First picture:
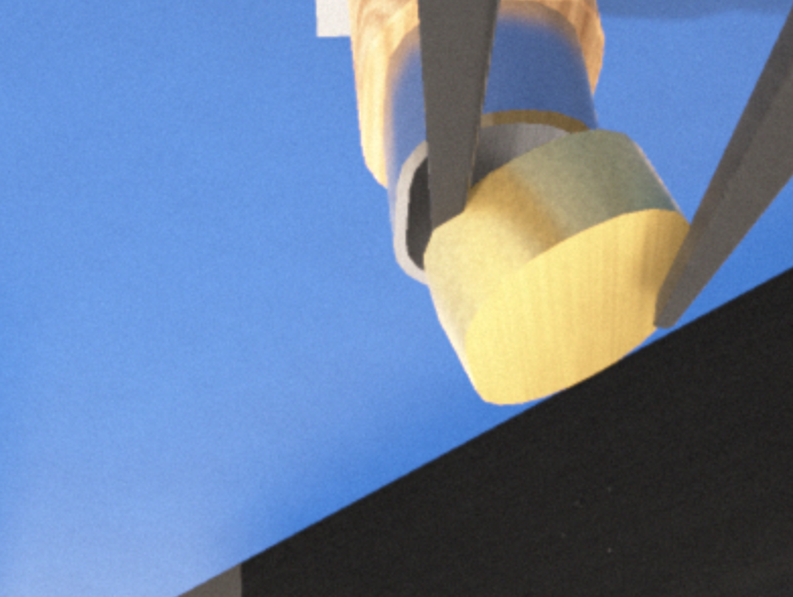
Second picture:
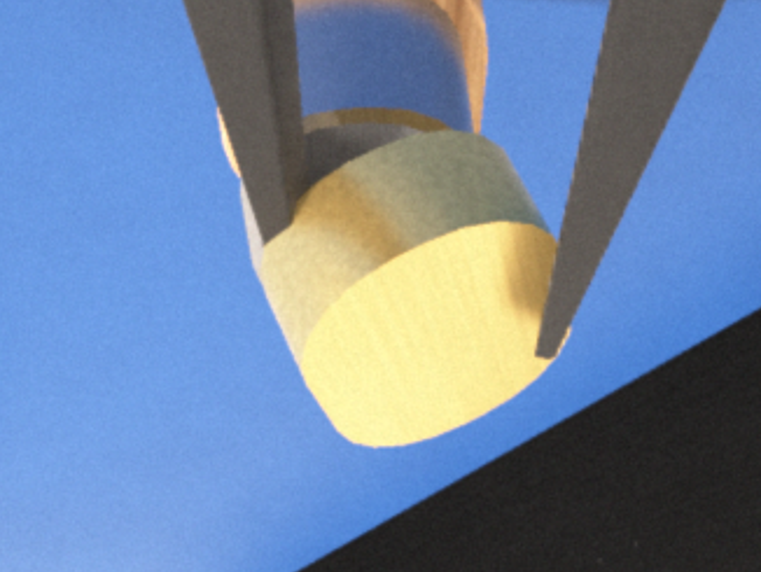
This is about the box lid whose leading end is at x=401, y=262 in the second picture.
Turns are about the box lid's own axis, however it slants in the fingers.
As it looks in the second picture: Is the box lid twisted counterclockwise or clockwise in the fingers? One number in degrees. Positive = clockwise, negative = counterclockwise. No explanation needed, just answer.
-14

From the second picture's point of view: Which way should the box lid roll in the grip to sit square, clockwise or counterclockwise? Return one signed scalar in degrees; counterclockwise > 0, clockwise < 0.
-14

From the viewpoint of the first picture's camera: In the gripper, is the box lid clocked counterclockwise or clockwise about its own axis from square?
counterclockwise

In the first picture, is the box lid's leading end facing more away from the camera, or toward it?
away
